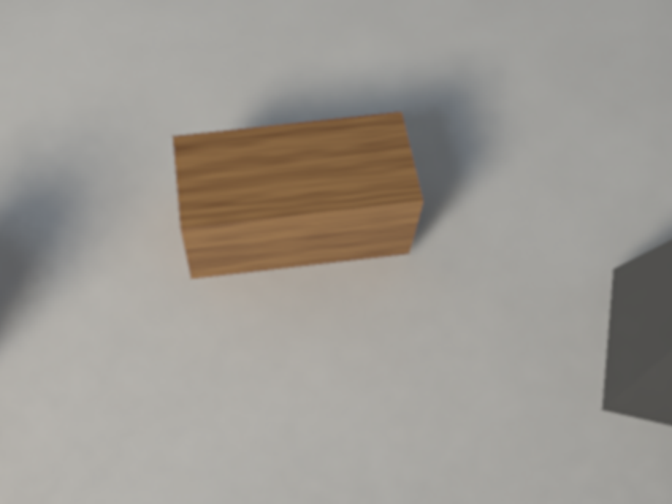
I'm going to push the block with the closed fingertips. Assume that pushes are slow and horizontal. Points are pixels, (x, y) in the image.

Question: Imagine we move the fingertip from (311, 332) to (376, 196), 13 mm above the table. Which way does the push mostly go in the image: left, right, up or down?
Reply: up

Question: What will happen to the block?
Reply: It slides, and turns counterclockwise by about 30° (seen from above).
